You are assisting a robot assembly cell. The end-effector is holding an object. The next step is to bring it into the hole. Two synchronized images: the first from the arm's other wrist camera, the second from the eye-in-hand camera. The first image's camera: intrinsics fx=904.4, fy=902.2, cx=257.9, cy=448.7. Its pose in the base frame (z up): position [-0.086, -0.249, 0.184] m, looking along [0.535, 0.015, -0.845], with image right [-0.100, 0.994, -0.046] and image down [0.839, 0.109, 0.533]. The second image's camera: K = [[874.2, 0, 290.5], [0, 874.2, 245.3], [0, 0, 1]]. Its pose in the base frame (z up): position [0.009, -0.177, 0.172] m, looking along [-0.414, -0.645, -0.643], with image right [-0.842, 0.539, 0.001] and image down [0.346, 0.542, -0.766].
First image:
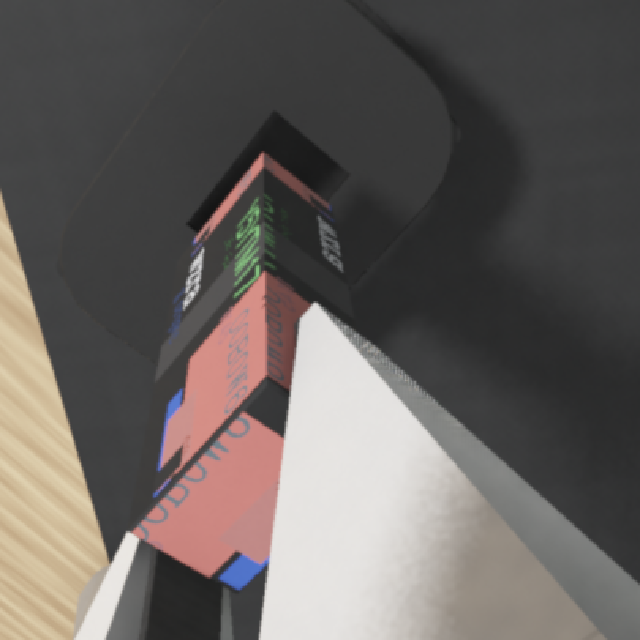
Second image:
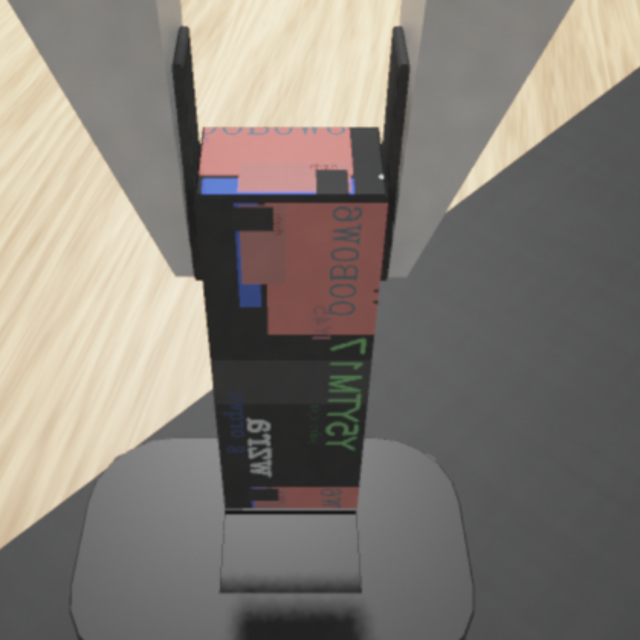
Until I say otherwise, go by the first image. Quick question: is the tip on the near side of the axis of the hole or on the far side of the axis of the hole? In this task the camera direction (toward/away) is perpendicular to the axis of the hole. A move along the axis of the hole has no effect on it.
Near side

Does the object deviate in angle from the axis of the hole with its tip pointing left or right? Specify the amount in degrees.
Left, 2.9 deg

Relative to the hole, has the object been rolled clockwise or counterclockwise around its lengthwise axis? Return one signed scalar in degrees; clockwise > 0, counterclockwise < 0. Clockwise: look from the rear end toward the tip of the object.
0.0

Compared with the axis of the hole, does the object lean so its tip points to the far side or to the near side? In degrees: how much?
Near side, 1.8 deg

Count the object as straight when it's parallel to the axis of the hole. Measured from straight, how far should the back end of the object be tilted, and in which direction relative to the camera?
1.8°, toward the camera
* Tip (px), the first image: (253, 233)
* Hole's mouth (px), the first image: (266, 199)
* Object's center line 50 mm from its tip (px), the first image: (251, 400)
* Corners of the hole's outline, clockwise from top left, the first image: (274, 109), (350, 174), (259, 281), (185, 224)
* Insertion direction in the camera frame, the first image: [0.05, -0.53, 0.84]
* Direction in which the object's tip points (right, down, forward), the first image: [0.00, -0.57, 0.82]
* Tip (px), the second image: (290, 474)
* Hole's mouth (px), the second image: (290, 550)
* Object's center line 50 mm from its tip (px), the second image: (290, 265)
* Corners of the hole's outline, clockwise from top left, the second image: (224, 509), (356, 509), (362, 593), (219, 593)
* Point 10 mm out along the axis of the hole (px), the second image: (290, 519)
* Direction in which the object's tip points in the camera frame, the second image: [0.00, 0.73, 0.69]
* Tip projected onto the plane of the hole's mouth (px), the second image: (290, 542)
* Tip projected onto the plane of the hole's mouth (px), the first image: (259, 194)
